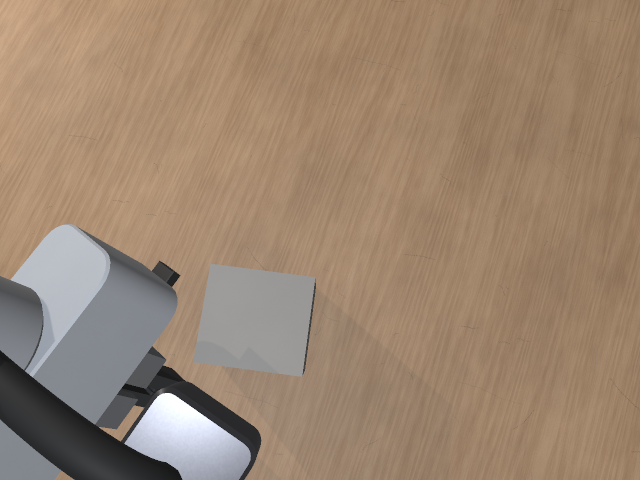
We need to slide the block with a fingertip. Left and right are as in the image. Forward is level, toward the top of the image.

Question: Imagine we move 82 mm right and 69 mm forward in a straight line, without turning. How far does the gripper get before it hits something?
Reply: About 15 mm
